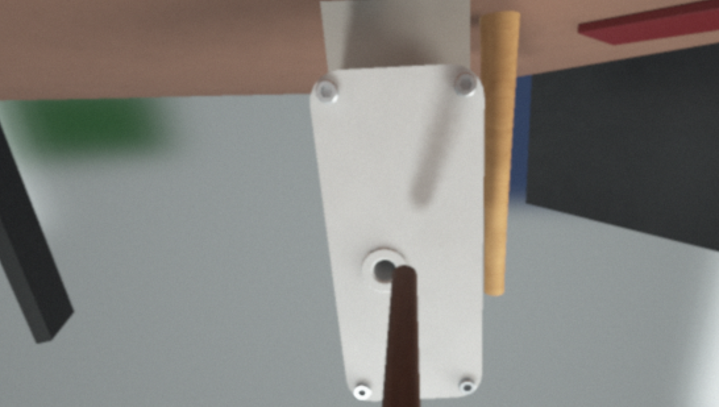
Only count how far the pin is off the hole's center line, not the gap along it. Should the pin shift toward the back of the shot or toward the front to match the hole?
Toward the back
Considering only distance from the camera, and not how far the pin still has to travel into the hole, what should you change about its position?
Move it farther from the camera
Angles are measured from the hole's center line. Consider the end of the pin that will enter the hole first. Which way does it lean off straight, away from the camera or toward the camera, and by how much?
Toward the camera, 11°
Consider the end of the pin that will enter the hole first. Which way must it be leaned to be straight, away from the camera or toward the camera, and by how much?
Away from the camera, 11°
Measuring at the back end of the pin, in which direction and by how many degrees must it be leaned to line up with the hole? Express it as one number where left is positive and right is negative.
+2°
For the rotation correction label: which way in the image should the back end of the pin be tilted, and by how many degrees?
Left, 2°
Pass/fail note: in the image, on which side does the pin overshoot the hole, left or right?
Right
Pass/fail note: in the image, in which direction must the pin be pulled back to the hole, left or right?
Left
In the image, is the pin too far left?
No
